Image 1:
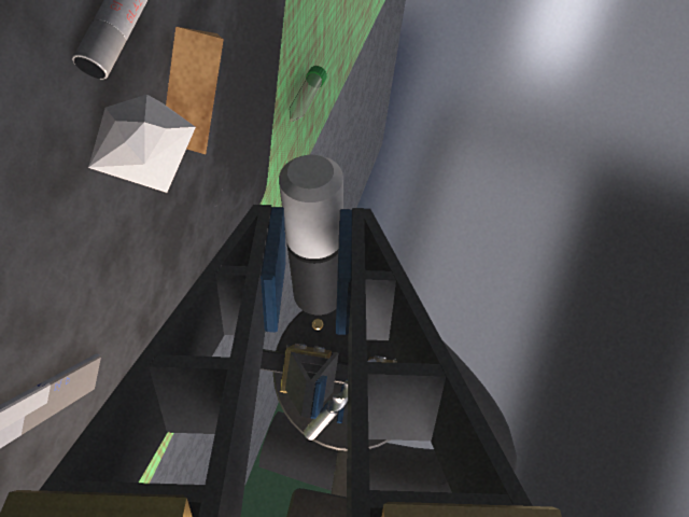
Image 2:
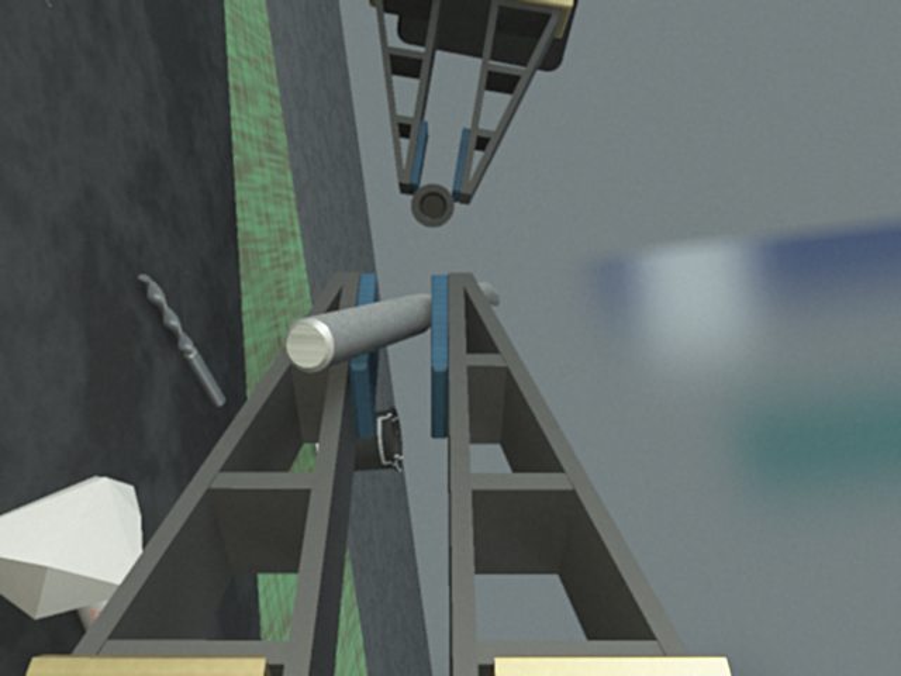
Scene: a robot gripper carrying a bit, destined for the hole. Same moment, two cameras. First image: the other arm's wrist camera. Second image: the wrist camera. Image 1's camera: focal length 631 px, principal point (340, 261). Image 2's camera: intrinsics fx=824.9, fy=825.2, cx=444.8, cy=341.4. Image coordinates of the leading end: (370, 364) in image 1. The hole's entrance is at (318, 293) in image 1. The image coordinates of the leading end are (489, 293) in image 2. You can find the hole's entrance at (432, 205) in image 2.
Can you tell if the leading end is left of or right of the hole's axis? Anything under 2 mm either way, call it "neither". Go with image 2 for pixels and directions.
Right

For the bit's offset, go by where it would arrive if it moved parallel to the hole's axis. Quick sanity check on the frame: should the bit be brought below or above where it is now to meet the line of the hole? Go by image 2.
Above

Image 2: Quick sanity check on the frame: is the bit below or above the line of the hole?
Below

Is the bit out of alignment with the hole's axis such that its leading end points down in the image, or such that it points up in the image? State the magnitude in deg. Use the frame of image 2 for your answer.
Down, 1°

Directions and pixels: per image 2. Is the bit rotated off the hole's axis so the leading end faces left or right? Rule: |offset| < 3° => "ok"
Right

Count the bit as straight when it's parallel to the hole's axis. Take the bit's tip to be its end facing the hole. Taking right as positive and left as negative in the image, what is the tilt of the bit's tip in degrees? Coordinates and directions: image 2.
18°
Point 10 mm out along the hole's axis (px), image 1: (320, 318)
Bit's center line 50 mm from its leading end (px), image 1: (321, 420)
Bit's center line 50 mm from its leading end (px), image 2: (371, 327)
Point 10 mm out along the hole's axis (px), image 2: (432, 205)
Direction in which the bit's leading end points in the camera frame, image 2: [0.30, -0.13, 0.95]
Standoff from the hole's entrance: 58.0 mm
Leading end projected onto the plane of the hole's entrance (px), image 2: (474, 270)
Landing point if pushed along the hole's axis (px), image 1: (378, 241)

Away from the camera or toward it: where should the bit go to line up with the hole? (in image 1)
Toward it
